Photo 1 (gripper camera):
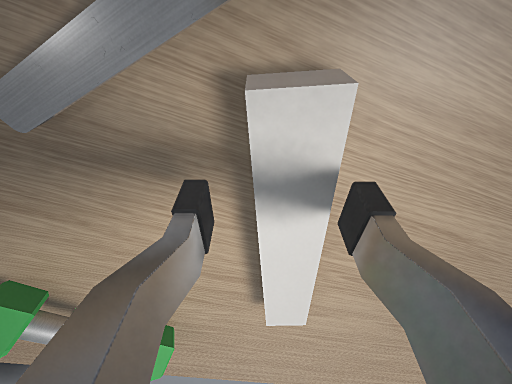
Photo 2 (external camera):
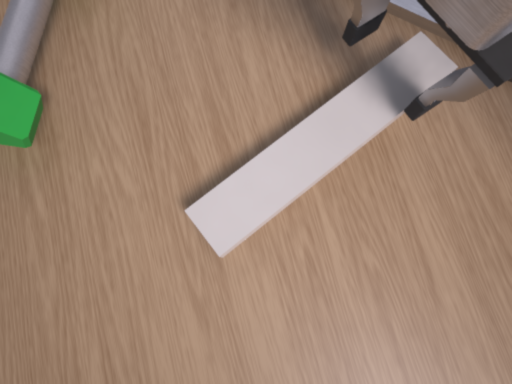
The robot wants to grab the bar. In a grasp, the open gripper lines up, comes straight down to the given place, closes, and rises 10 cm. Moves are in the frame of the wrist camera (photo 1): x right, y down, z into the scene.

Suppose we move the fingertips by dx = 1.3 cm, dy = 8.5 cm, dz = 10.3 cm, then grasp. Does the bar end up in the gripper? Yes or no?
Yes

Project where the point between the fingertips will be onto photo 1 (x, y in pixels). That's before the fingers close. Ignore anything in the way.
[280, 291]

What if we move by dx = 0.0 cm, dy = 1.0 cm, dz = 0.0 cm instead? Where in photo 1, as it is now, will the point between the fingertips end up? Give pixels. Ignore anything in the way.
[277, 226]

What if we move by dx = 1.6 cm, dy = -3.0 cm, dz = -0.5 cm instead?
[316, 133]

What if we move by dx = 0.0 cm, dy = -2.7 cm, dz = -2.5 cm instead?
[285, 124]

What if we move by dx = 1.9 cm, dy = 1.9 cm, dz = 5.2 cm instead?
[298, 227]

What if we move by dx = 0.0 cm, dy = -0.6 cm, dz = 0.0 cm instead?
[277, 189]

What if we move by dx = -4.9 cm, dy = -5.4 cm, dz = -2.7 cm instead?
[132, 39]

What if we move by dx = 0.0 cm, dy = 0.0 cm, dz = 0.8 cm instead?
[276, 202]
